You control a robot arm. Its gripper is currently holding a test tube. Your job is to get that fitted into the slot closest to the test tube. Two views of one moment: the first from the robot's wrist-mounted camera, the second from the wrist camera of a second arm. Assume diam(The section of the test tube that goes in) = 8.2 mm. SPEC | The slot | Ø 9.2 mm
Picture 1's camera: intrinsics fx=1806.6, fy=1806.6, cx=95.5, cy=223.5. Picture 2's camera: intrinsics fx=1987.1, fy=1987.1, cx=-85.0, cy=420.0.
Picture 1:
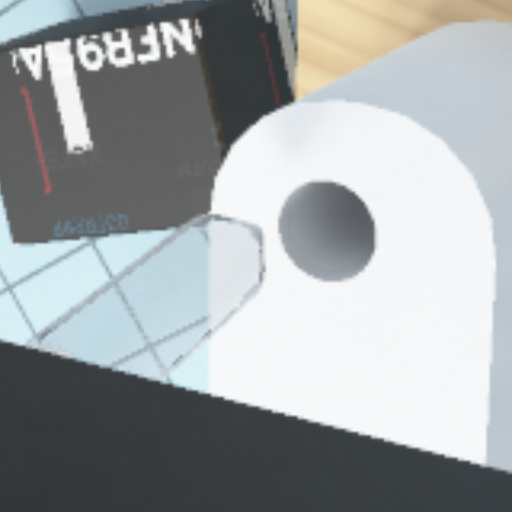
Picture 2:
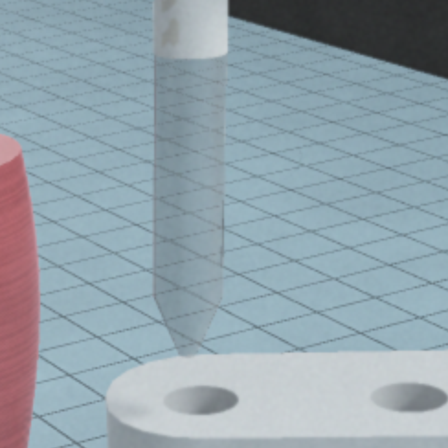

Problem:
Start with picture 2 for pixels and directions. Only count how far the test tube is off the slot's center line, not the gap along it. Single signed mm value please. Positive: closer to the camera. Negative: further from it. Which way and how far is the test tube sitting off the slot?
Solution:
3.5
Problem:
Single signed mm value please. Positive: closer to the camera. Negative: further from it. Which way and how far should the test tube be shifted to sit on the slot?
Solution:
-3.5
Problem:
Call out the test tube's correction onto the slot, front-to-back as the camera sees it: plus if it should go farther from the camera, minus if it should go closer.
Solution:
+3.5 mm
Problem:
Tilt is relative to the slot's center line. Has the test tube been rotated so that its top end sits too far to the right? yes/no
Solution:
yes
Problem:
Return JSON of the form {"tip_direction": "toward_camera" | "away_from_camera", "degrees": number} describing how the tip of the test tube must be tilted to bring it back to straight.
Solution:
{"tip_direction": "away_from_camera", "degrees": 3}
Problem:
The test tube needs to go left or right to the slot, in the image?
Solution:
Right
